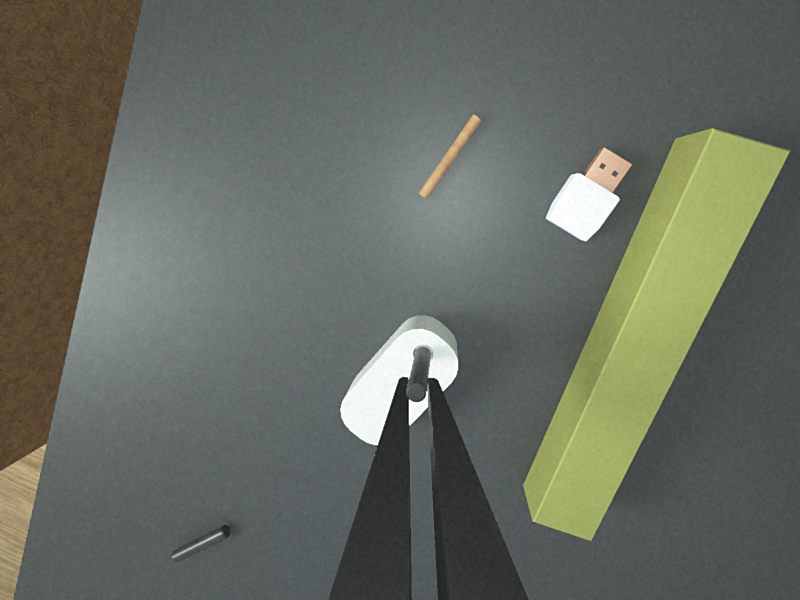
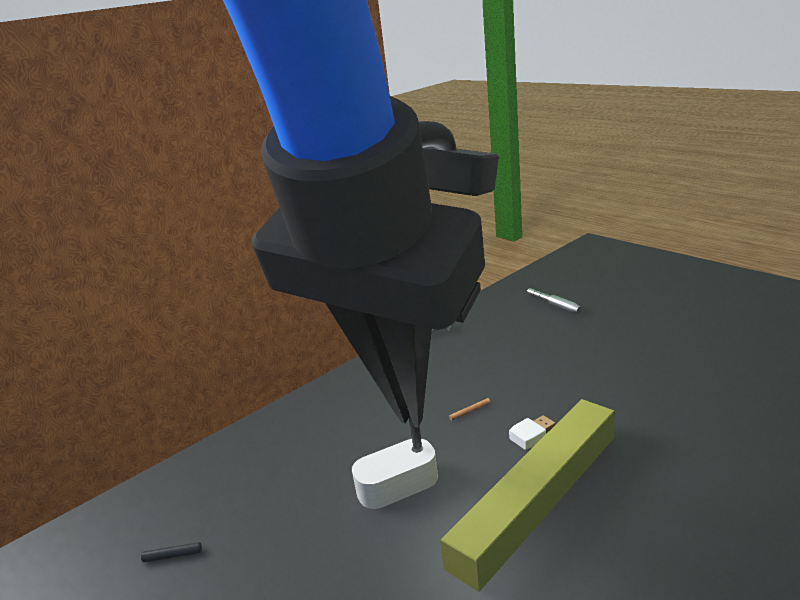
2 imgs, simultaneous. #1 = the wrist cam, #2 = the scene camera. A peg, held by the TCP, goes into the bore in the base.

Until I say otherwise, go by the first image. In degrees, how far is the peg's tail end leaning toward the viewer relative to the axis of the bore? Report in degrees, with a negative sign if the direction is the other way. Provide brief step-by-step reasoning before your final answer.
If it were straight, the peg would be seen about 20° from end-on
It's seen about 20° from end-on
Its tail end leans 20 - 20 = 0°
=> 0
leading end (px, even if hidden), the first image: (423, 353)
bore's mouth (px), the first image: (423, 354)
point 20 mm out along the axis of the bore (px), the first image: (419, 374)
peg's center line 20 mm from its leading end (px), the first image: (419, 374)
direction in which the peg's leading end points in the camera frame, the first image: [0.12, -0.23, 0.97]
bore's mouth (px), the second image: (417, 448)
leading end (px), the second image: (417, 446)
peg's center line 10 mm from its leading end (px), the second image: (415, 434)
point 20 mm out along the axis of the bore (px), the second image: (414, 424)
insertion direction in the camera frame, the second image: [0.12, 0.89, 0.44]
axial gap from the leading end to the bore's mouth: 1.1 mm
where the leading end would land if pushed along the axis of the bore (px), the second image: (417, 448)
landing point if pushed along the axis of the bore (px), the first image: (423, 352)
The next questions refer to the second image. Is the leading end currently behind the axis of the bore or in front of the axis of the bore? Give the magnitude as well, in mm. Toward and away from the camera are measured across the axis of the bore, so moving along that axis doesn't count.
0.5 mm behind
